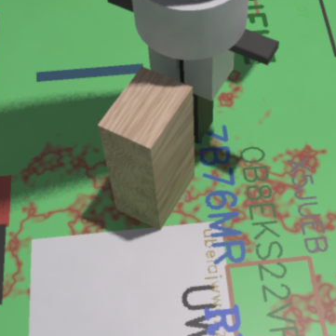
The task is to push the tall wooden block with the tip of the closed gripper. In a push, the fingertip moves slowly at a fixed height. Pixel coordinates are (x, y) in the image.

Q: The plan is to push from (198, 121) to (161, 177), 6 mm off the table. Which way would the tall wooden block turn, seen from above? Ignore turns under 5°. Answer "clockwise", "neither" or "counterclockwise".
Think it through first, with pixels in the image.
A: In the image, it goes mostly down.
The center of mass is at (151, 153). Projected to the push's height, it's at (155, 187).
The push's line passes through the center of mass.
Pushing down, through the center of mass, slides it with almost no turn.
Answer: neither
